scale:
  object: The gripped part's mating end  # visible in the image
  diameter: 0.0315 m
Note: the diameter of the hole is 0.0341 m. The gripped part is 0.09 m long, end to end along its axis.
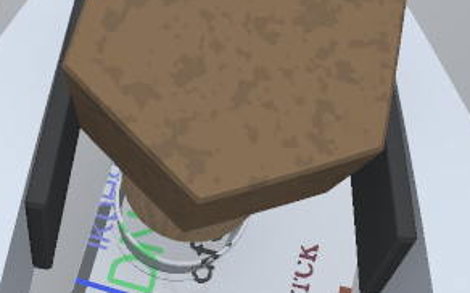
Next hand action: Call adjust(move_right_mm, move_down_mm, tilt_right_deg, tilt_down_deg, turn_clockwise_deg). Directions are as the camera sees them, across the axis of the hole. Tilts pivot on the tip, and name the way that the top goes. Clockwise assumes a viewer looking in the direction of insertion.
adjust(0.0, 0.5, 0, 0, 0)
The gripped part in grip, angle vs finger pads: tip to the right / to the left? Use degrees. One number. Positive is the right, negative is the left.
0
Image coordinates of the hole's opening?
[183, 198]
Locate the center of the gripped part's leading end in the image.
[192, 174]
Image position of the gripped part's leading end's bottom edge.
[192, 234]
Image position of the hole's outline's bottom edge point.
[184, 261]
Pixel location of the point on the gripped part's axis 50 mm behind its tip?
[212, 116]
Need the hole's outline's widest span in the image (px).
129 px
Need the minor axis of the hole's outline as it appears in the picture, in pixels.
124 px
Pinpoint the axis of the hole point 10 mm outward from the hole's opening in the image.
[186, 191]
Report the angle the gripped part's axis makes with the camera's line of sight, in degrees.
12°
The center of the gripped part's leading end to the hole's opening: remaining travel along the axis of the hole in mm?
Hard to tell when looking along the axis: probably 25 to 46 mm. A look from the side would help.
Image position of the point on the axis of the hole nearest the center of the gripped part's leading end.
[191, 176]
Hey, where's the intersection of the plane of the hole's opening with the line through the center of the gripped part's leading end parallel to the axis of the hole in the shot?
[183, 196]
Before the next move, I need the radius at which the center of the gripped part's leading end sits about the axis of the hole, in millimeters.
0.5 mm
